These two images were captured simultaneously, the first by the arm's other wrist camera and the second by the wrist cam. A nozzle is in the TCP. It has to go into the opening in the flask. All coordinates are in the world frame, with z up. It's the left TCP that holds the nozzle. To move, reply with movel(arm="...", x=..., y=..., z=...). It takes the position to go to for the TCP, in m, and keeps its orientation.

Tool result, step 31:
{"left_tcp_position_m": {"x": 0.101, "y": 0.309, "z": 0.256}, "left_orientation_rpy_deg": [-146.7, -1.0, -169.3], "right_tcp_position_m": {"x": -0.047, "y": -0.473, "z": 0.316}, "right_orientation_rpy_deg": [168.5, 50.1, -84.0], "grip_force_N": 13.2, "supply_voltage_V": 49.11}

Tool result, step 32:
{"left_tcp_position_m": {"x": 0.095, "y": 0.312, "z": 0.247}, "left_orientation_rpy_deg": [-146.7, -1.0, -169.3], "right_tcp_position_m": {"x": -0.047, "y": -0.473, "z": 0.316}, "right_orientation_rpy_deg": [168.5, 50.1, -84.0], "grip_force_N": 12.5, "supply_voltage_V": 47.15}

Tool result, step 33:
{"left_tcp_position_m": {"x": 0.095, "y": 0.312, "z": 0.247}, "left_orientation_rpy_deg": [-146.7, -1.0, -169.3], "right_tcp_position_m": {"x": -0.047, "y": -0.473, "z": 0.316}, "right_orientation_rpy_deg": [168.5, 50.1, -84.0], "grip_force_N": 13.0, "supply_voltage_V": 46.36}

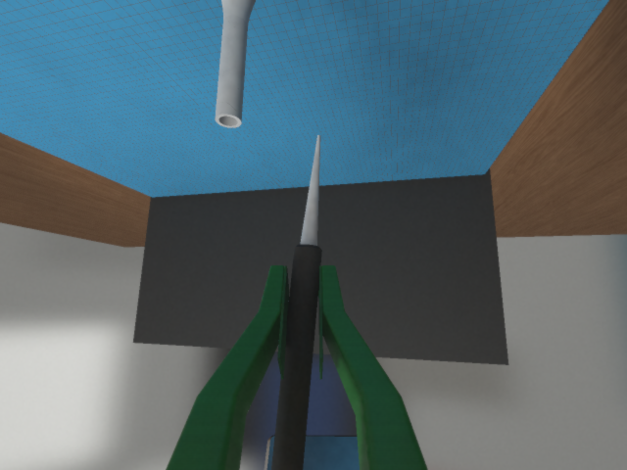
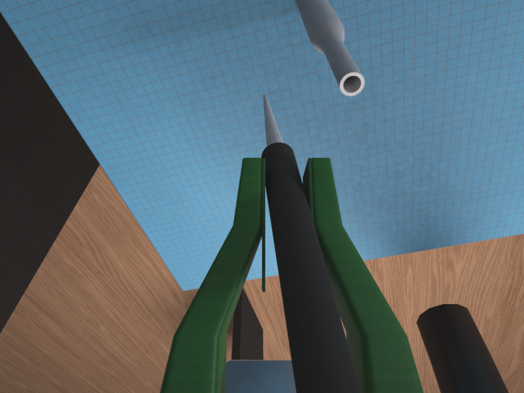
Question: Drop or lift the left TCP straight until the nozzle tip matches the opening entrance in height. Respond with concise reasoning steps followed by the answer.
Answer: Now at {"x": 0.095, "y": 0.312, "z": 0.247}
Move by {"x": 0.000, "y": 0.000, "z": -0.006}
x: 0.095 + 0.000 = 0.095
y: 0.312 + 0.000 = 0.312
z: 0.247 - 0.006 = 0.241
Answer: movel(arm="left", x=0.095, y=0.312, z=0.241)
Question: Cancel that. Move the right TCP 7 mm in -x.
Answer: movel(arm="right", x=-0.054, y=-0.473, z=0.316)
